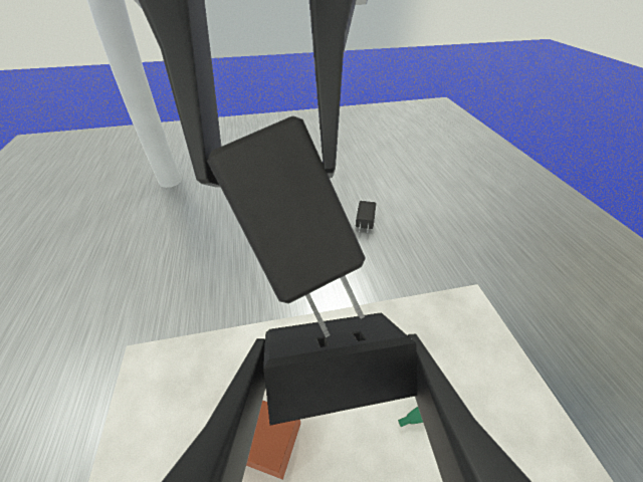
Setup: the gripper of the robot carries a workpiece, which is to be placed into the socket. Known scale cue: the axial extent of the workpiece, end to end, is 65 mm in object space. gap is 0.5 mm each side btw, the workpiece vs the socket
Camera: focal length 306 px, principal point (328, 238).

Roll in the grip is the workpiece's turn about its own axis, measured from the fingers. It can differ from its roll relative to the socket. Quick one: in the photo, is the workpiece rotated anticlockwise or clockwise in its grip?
It's rotated anticlockwise in its grip.
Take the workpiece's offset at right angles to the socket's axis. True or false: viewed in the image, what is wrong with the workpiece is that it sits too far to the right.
True
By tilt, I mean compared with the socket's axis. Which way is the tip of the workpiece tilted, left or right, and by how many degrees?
Right, 19.9 degrees
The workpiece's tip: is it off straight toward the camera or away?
Away, by 4.3°.
